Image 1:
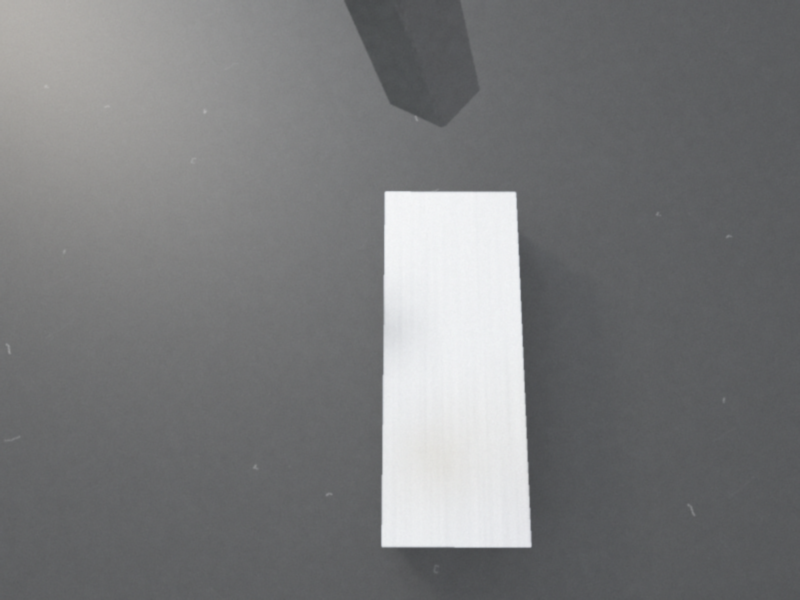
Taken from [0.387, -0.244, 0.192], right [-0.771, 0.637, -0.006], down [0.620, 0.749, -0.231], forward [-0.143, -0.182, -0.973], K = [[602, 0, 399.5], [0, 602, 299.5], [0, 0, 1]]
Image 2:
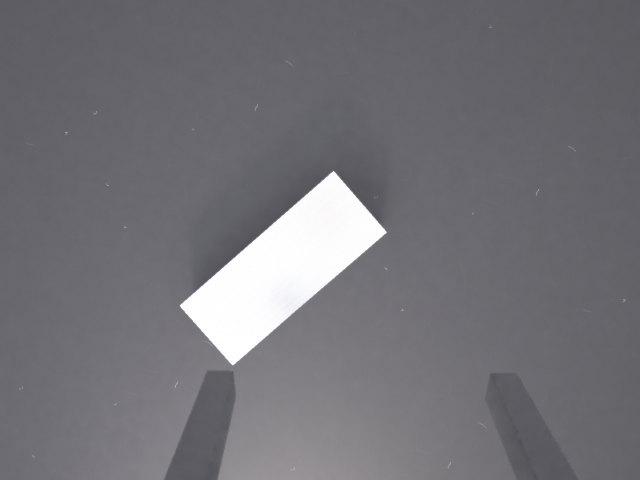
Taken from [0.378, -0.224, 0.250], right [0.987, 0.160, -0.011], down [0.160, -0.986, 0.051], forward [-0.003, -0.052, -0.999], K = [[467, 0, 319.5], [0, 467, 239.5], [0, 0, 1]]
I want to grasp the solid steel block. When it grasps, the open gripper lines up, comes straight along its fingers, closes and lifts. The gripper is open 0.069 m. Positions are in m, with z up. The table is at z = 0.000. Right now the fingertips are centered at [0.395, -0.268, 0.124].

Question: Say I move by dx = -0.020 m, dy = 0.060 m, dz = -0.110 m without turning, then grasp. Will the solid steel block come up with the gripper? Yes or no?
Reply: No

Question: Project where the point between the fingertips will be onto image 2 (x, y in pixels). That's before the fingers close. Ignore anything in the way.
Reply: [324, 184]

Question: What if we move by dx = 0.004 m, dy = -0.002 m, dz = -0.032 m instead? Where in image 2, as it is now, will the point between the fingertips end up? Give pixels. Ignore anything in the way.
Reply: [365, 358]

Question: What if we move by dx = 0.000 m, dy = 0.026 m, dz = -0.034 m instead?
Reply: [365, 276]

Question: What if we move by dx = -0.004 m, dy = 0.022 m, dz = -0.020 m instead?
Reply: [354, 291]

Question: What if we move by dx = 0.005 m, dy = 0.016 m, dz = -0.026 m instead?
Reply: [377, 310]

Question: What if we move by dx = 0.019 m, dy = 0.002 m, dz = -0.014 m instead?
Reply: [421, 373]

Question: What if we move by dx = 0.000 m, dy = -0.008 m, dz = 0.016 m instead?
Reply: [360, 440]

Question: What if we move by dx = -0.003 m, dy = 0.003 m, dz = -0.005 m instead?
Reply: [349, 364]
